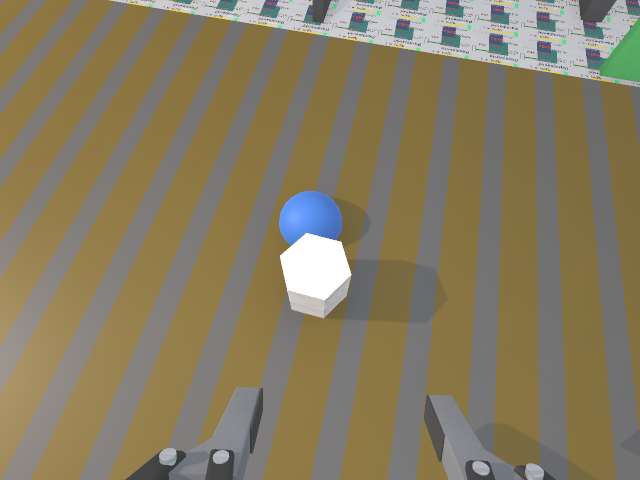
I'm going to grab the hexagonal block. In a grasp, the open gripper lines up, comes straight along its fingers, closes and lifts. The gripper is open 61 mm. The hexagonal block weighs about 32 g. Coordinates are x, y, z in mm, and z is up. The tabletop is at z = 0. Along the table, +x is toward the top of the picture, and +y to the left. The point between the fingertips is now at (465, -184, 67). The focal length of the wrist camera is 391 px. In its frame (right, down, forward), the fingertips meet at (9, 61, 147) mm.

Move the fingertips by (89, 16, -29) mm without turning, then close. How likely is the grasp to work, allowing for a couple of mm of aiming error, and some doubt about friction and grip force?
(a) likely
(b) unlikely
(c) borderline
b

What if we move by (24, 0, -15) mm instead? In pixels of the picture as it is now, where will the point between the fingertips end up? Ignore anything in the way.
(340, 346)

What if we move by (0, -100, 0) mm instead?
(608, 403)
